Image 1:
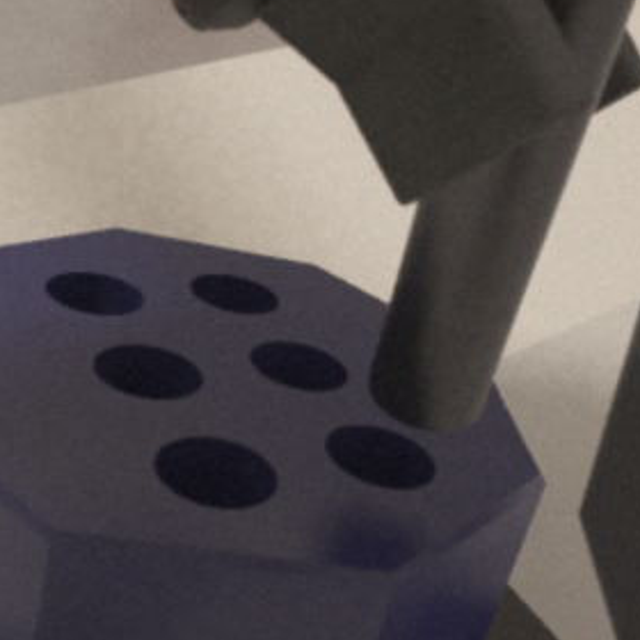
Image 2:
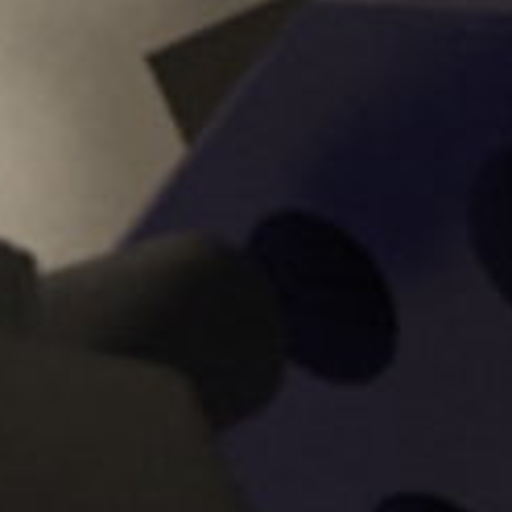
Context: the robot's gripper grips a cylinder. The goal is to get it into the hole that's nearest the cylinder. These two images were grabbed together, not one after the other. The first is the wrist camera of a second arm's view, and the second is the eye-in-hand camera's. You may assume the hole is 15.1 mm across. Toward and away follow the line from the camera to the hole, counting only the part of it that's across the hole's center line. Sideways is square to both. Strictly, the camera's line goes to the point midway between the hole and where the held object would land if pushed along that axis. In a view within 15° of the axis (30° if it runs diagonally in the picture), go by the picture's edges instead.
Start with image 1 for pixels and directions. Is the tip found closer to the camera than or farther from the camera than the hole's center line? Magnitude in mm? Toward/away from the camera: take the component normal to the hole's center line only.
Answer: closer, 1.0 mm

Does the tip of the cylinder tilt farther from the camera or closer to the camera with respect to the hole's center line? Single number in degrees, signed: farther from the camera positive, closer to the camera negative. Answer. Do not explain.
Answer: 13

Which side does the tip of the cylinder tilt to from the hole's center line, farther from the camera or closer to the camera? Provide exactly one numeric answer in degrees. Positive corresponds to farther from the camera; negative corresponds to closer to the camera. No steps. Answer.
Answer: 13

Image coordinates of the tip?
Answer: (425, 391)

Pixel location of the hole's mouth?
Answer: (380, 455)

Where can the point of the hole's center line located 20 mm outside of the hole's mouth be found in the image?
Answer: (422, 320)

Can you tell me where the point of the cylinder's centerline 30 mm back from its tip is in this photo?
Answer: (492, 186)

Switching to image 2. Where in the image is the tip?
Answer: (204, 326)

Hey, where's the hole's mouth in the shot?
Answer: (316, 297)

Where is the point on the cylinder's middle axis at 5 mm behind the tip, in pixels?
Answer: (166, 341)

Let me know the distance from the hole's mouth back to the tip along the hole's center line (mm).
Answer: 11.4 mm

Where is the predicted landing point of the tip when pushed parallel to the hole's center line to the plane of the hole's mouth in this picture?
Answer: (288, 269)

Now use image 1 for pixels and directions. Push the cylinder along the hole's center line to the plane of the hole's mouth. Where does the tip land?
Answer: (400, 466)

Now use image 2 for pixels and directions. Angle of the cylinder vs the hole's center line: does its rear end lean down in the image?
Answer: no

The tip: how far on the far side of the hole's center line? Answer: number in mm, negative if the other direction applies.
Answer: 0.7
